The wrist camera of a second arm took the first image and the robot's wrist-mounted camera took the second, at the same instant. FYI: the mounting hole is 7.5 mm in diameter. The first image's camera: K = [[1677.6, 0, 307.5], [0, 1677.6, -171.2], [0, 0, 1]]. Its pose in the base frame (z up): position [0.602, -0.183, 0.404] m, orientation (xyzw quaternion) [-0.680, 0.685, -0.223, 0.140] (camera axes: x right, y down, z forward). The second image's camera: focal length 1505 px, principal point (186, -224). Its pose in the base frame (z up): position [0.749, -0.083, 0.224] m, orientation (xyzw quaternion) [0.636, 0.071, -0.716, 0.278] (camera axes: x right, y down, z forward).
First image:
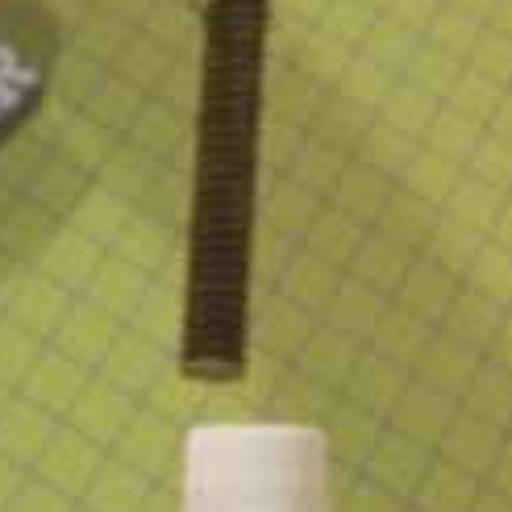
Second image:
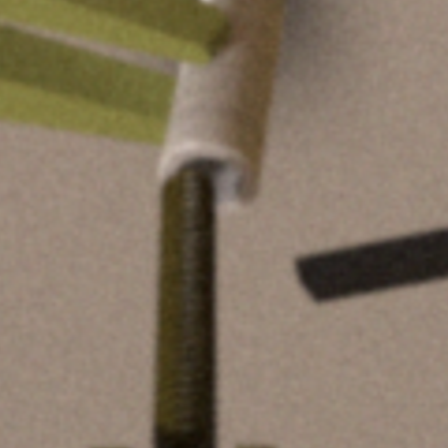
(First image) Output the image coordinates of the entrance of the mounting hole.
(255, 430)
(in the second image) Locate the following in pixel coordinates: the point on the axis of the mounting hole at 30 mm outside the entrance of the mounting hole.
(163, 427)
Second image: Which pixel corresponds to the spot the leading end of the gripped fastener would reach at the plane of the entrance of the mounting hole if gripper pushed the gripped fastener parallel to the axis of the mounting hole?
(194, 158)
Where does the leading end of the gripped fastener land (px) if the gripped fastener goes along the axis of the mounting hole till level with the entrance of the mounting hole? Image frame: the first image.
(211, 429)
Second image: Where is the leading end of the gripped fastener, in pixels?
(188, 187)
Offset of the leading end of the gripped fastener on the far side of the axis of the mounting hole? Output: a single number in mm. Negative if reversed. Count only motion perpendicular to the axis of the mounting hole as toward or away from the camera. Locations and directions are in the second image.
-3.1
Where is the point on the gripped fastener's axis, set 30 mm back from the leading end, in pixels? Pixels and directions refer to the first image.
(235, 35)
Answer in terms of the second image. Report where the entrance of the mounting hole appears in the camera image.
(208, 181)
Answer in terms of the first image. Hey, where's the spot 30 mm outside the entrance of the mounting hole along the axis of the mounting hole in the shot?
(259, 68)
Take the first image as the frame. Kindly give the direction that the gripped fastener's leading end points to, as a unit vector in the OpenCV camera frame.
[-0.04, 0.86, -0.50]
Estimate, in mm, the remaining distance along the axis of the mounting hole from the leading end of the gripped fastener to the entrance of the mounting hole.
4.1 mm
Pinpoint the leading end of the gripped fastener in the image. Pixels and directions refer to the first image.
(212, 375)
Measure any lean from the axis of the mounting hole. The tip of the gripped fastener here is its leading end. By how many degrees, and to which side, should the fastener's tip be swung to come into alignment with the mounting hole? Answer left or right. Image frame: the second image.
8 degrees, right
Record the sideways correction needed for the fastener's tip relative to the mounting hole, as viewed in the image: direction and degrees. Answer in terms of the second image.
Right, 8°
